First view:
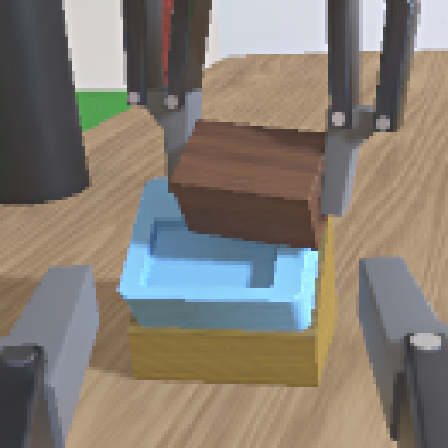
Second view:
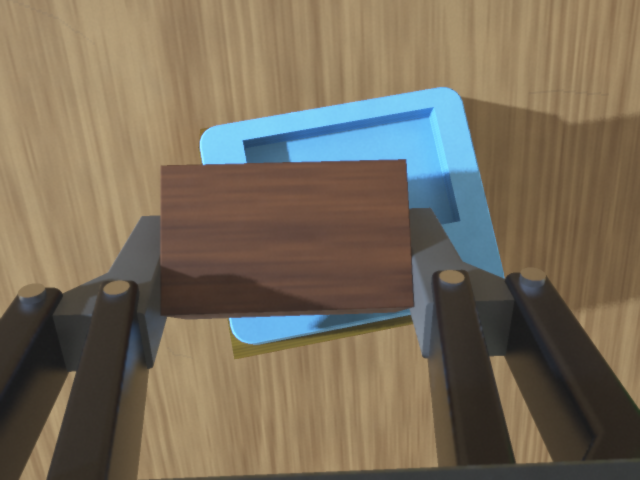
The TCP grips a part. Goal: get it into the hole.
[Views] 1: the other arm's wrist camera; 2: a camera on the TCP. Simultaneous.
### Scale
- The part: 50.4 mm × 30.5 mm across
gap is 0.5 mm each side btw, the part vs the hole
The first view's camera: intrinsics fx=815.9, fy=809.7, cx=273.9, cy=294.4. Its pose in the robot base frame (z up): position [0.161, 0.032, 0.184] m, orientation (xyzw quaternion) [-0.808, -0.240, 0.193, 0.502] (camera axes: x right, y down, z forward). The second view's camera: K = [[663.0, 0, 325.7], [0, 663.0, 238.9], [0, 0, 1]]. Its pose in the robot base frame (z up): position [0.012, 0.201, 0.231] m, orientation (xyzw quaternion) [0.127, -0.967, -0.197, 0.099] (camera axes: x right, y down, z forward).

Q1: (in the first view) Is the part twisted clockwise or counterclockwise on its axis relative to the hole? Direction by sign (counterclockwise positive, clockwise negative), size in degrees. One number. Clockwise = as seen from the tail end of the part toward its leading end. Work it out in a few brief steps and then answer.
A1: Across its leading end, its midline runs from [202, 201] to [327, 218]
Matched to the hole, that would run from [199, 209] to [329, 210]
So it's rolled about 9° clockwise
Answer: -9

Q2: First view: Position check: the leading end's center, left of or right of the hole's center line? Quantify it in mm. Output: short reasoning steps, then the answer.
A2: Leading end at [263, 209], hole at [211, 251]
Gap along the axis ≈ 4.3 mm
Pushed straight in, it lands at [265, 216]
Its miss has a component of 63.4 px right
Scale that way ≈ 2.62 px/mm
Offset = 63.4 / 2.62 = 24.2 mm
Answer: right, 24.2 mm

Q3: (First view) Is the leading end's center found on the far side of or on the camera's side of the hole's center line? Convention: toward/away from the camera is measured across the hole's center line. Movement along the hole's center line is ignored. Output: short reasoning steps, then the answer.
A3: The first view: leading end at [263, 209], hole at [211, 251]
The second view: leading end at [289, 253], hole at [351, 180]
Let g be the gap along the axis, d the offset away from the first view's camera, and s the offset to the right in the first view
s ≈ 24.2 mm
In the first view it looks 7.2 mm out along the axis: 0.6 g + 0.8 d - 0.05 s = 7.2
In the second view it looks -21.6 mm out along the axis: 0.27 g - 0.59 d - 0.76 s = -21.6
Solving: g = 4.2 mm, d = 7.4 mm
Answer: far side

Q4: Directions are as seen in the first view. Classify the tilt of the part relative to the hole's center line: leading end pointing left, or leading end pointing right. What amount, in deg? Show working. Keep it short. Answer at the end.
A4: Leading end at [263, 209]
20 mm back along its center line: [254, 175]
If it were straight, that would be at [253, 176]
The difference has a component of 1.2 px right
At about 2.78 px/mm, that's 1.2 / 2.78 = 0.4 mm
Its tail end leans asin(0.4 / 20) = 1° that way, so its leading end points left
Answer: left, 1 deg
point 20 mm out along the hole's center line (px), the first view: [198, 221]
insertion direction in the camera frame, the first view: [0.17, 0.51, 0.85]
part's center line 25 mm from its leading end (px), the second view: [286, 239]
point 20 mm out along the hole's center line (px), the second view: [357, 158]
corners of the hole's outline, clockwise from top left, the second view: [242, 140], [434, 106], [460, 221], [263, 258]
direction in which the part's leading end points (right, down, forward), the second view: [-0.03, 0.15, 0.99]
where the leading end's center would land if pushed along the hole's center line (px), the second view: [290, 256]
